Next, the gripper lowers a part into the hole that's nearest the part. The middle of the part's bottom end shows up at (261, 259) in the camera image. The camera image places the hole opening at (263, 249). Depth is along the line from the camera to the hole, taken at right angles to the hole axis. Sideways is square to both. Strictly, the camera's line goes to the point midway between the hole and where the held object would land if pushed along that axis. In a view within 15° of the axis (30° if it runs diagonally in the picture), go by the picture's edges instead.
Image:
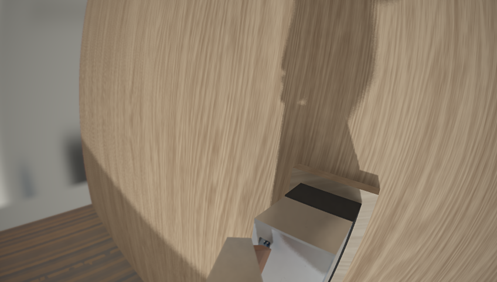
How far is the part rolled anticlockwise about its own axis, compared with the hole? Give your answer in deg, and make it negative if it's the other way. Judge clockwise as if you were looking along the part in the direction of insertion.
4

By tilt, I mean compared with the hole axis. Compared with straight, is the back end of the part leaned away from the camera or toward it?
Toward the camera

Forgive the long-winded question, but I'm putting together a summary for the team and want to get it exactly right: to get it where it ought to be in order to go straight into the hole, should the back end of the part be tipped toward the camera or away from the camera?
Away

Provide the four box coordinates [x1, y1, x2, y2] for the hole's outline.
[256, 236, 270, 262]

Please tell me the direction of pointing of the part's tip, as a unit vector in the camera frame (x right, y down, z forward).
[0.47, 0.39, 0.79]

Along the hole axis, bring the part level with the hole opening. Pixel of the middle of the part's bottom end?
(268, 252)

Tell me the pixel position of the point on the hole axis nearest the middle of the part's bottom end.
(255, 256)
